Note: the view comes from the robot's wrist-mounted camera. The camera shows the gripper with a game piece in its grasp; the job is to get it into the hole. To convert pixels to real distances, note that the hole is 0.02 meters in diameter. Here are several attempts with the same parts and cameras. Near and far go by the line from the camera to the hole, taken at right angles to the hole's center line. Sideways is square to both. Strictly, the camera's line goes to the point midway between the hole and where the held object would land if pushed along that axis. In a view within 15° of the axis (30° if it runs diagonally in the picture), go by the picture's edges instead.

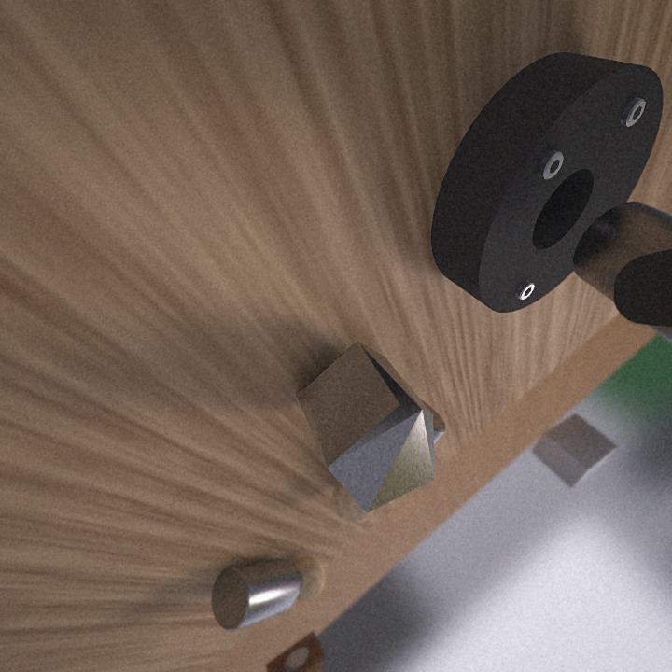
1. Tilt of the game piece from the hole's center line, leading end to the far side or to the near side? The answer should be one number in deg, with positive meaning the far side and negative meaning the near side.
19
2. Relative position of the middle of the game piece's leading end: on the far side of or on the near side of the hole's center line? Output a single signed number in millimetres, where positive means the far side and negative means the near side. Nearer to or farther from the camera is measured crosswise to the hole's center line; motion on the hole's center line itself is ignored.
0.3

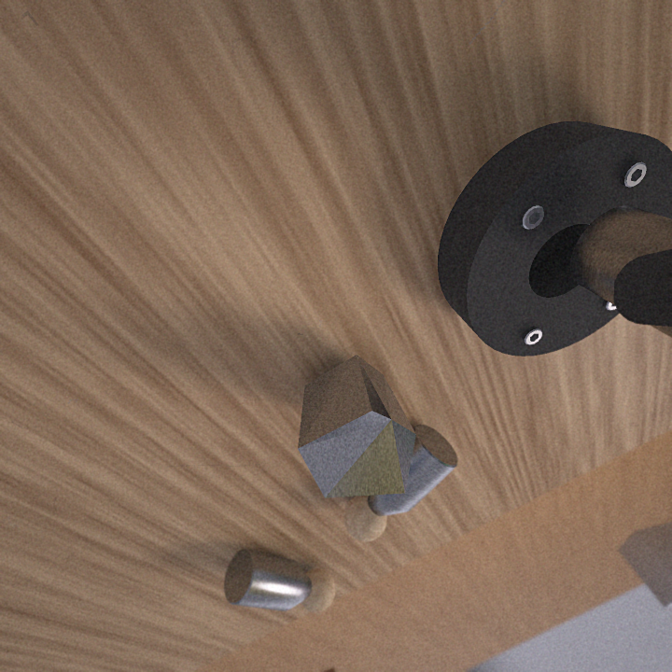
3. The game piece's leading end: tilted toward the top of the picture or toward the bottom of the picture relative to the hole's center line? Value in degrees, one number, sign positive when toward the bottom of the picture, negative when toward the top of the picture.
3
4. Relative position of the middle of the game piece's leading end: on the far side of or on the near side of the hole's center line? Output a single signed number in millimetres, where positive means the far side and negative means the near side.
-2.5

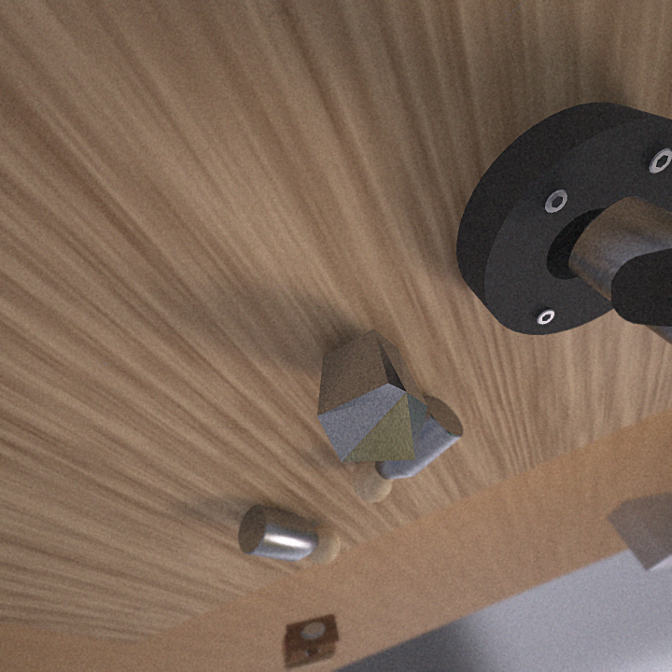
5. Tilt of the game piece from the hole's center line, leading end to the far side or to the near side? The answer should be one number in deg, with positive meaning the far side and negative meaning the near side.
-12
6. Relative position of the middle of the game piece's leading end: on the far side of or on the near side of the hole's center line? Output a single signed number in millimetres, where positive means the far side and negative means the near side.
-11.6

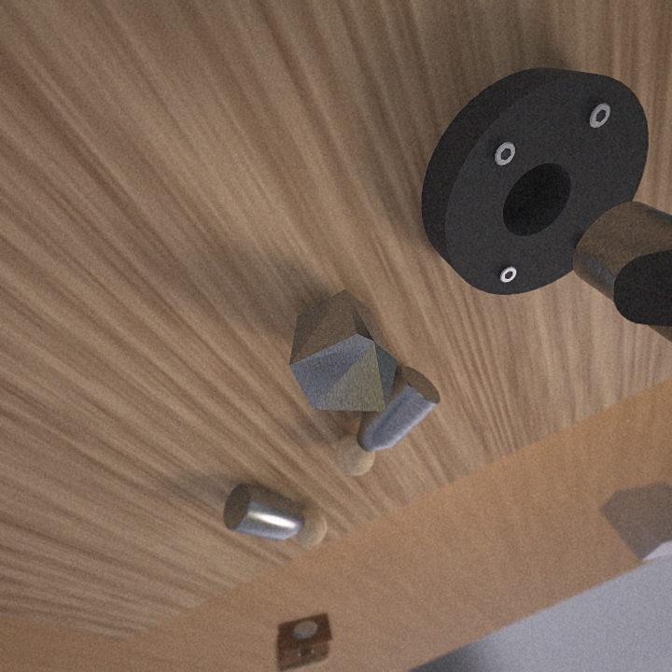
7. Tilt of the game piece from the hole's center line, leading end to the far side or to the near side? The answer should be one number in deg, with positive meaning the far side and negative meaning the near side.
0
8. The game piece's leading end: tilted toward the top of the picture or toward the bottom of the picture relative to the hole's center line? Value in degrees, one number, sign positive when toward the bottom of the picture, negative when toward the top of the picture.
0
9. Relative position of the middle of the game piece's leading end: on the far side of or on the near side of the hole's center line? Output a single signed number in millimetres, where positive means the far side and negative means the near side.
0.0

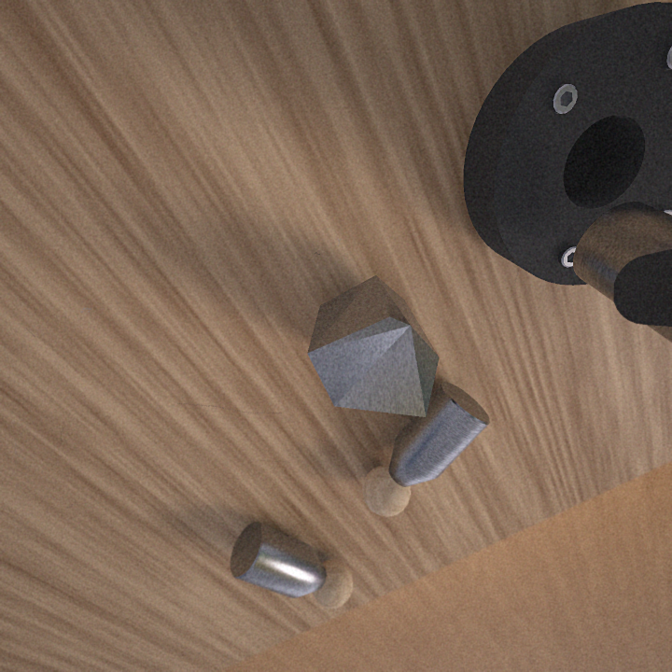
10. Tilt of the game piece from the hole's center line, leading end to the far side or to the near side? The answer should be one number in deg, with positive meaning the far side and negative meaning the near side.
-6
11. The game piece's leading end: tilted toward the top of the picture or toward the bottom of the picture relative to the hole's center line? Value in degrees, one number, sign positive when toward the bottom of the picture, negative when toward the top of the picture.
-7

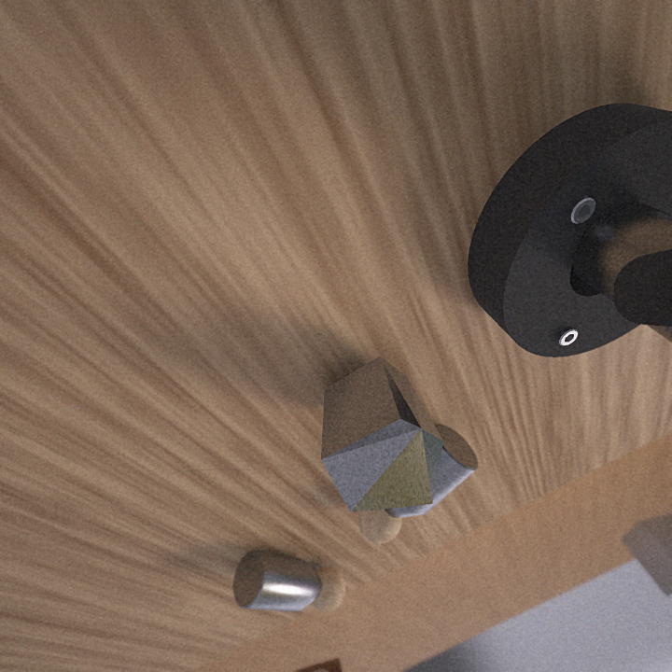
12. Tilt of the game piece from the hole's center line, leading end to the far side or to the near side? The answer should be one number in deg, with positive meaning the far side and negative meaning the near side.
1
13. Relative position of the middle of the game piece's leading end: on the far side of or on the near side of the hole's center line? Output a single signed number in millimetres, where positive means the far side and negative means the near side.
-4.4

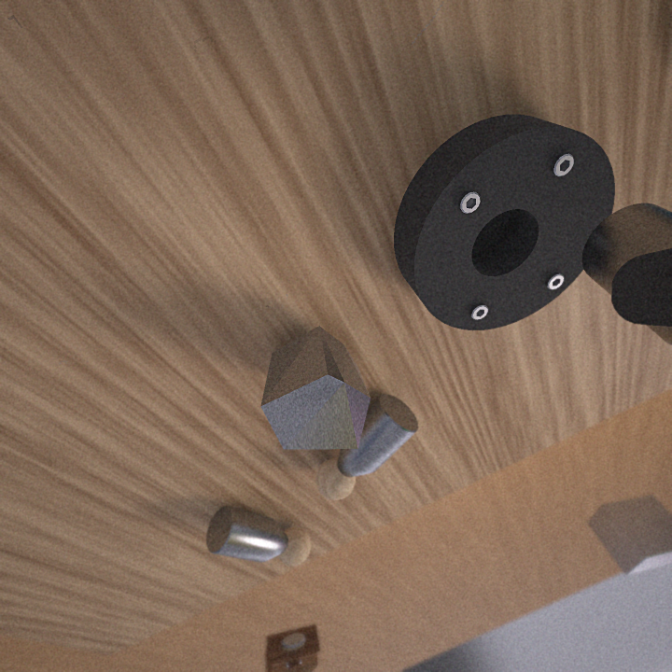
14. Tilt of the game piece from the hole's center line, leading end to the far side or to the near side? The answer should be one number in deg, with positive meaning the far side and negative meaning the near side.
10
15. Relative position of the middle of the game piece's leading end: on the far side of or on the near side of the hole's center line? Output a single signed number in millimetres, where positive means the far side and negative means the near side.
6.0

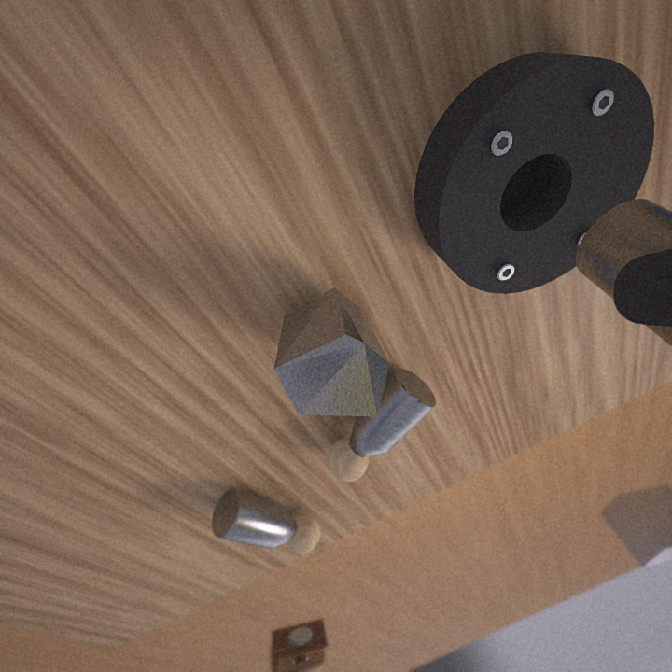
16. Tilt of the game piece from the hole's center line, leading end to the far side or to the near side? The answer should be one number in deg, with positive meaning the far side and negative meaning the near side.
1
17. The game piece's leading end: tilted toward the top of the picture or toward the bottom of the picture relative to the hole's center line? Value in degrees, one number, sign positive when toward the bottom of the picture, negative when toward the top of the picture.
-4
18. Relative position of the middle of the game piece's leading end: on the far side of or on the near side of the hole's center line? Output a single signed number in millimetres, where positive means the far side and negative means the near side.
5.5
